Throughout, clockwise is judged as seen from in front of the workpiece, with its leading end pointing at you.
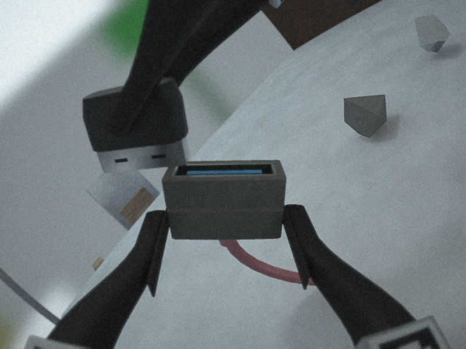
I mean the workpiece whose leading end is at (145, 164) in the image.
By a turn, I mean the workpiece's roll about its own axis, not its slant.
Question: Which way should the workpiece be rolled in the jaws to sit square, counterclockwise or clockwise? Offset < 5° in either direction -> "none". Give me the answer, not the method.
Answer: counterclockwise
